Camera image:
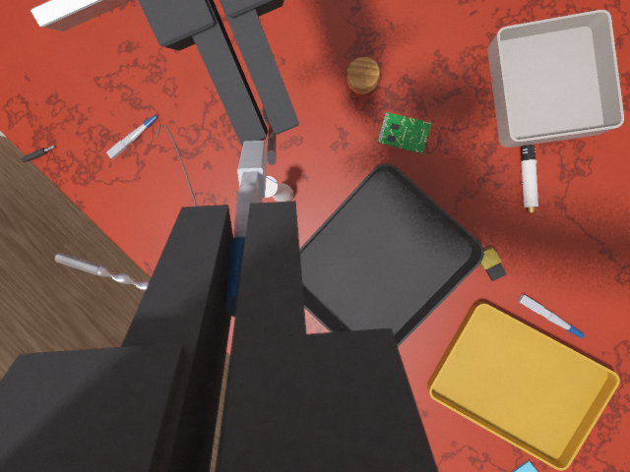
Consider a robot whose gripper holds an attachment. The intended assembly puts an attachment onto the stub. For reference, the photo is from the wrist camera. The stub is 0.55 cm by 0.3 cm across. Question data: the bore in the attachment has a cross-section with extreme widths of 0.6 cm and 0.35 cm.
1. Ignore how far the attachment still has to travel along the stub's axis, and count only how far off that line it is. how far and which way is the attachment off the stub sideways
5.6 mm left
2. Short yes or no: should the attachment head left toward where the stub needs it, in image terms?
No
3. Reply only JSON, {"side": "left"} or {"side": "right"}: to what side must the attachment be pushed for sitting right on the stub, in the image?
{"side": "right"}
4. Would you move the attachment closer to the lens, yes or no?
No
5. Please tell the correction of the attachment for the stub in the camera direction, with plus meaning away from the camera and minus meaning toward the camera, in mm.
+1.2 mm
